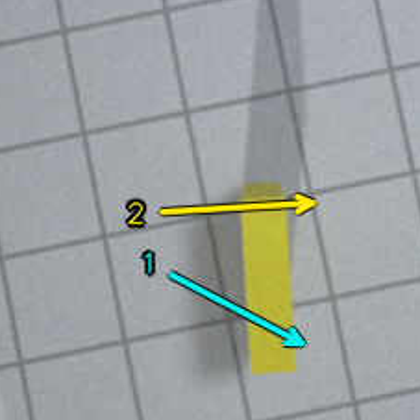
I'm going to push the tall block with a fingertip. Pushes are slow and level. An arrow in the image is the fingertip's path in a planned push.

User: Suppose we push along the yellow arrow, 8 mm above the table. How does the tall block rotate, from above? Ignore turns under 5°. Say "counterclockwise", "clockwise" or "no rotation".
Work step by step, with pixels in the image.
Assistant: The push goes from (162, 212) to (312, 203).
In the image, it goes mostly right.
The center of mass is at (266, 266). Projected to the push's height, it's at (264, 254).
The push's line passes above the center of mass.
Pushing right, above the center of mass, turns it clockwise.
Answer: clockwise
